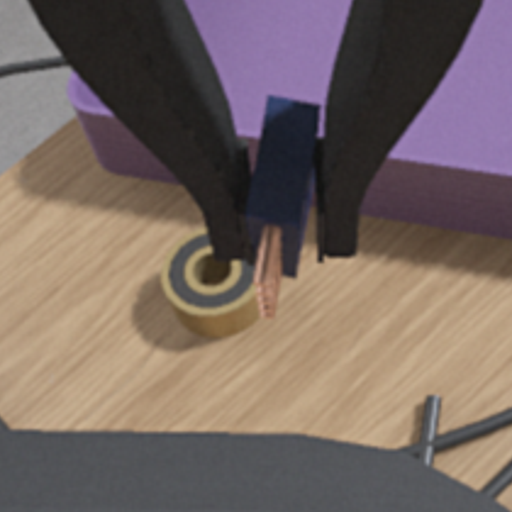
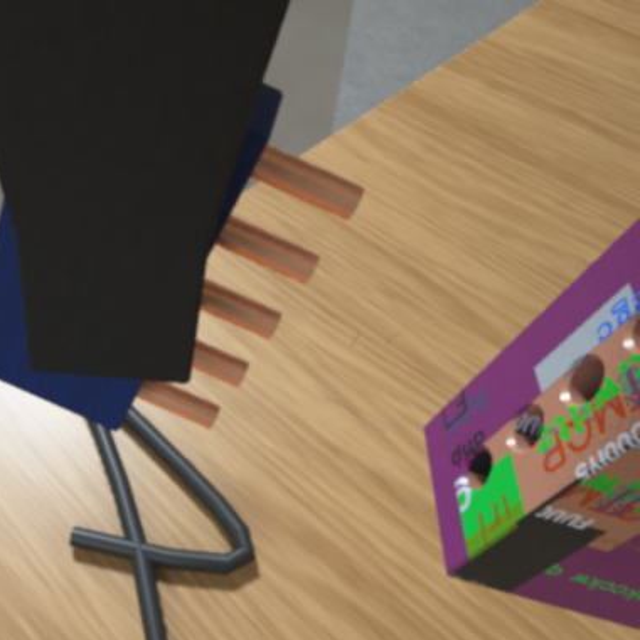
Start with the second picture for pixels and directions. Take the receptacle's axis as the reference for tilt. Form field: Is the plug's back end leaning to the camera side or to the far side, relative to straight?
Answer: The back end leans 7° to the far side.
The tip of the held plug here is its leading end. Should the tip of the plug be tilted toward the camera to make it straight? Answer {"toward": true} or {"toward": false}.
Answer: {"toward": false}
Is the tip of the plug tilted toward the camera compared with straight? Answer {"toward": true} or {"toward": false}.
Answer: {"toward": true}
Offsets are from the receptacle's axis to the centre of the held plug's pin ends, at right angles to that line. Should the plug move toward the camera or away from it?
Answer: toward
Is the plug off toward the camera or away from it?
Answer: away
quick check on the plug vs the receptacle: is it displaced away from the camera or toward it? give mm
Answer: away from the camera, 9.8 mm
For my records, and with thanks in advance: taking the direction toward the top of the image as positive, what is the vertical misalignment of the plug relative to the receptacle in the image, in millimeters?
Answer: -4.0 mm
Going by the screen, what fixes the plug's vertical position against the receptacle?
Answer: Bring it higher
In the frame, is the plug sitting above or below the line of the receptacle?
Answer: Below
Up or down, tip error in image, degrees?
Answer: Down 6°
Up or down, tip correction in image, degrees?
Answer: Up 6°
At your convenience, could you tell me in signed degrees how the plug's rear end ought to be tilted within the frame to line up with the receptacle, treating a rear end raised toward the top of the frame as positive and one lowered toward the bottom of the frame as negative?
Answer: -6°
